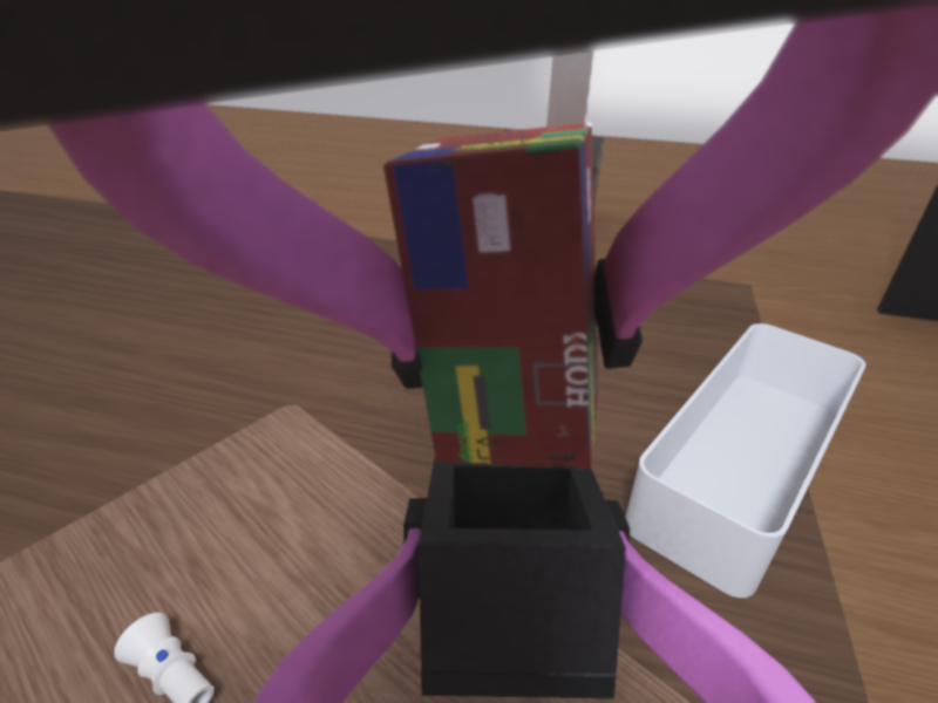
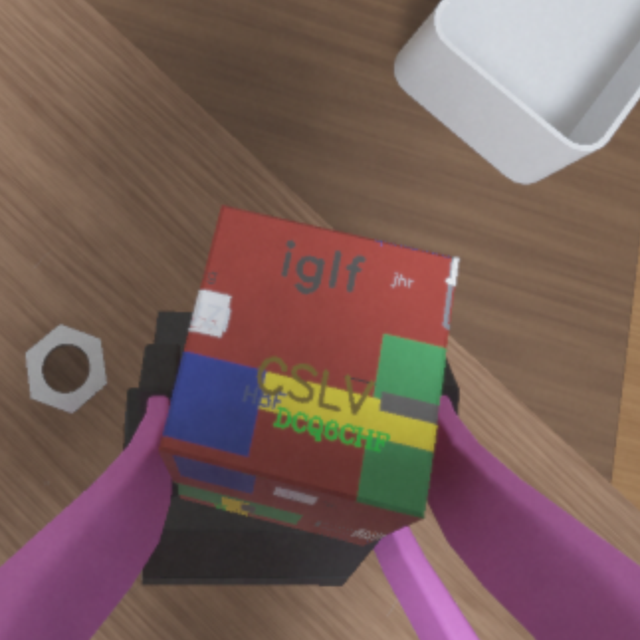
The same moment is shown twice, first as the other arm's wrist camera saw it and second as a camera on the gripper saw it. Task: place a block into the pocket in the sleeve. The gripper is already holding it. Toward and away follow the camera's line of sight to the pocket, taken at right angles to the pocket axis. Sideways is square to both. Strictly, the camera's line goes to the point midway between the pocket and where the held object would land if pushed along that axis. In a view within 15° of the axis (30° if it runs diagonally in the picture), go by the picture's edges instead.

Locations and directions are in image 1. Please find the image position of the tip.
[523, 423]

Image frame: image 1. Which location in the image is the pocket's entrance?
[515, 494]

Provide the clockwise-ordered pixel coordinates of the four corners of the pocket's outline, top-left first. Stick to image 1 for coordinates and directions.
[454, 466], [570, 467], [592, 530], [448, 528]

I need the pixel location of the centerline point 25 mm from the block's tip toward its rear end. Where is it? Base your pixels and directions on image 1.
[514, 332]

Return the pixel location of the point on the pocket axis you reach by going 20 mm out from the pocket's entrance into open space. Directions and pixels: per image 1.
[517, 427]

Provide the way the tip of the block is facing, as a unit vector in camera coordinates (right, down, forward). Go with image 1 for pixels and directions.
[0.12, 0.89, 0.43]

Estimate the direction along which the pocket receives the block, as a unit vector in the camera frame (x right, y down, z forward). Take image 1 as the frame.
[0.00, 0.97, 0.24]

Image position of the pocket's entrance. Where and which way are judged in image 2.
[264, 415]

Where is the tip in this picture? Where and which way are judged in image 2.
[289, 427]

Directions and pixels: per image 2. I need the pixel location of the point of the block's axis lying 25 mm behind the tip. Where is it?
[297, 404]

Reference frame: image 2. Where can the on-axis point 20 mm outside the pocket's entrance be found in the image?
[278, 378]

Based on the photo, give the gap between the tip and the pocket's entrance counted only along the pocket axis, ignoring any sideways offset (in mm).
26.1

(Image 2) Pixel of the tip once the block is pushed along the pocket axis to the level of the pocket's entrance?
[270, 472]

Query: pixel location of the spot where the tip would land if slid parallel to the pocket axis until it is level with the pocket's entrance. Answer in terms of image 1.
[520, 517]

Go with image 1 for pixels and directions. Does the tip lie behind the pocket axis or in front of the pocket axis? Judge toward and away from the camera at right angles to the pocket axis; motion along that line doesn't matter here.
In front

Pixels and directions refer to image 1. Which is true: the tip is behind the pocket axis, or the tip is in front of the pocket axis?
In front

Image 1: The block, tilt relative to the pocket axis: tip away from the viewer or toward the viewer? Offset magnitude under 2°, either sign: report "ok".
Away

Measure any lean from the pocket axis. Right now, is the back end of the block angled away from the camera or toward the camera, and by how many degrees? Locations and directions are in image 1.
Toward the camera, 12.6 degrees

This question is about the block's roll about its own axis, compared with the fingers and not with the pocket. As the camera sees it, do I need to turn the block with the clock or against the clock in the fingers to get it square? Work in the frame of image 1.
against

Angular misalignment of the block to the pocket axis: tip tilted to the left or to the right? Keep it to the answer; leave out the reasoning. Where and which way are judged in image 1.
Right

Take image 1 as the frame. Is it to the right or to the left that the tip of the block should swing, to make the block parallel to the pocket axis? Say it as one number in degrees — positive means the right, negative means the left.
-6.0

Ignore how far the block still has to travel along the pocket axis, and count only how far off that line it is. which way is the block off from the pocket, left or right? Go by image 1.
right

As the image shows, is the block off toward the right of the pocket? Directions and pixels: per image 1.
Yes

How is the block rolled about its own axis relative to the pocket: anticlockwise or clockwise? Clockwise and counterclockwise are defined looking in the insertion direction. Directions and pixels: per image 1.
Clockwise

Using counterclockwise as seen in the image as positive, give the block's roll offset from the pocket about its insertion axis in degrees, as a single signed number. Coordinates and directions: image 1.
-14.0

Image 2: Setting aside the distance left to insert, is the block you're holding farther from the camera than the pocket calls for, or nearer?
Nearer

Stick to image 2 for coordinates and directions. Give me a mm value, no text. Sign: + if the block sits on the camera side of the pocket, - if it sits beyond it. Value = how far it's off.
11.2

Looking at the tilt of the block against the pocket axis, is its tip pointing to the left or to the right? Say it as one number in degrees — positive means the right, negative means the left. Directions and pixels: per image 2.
+1.4
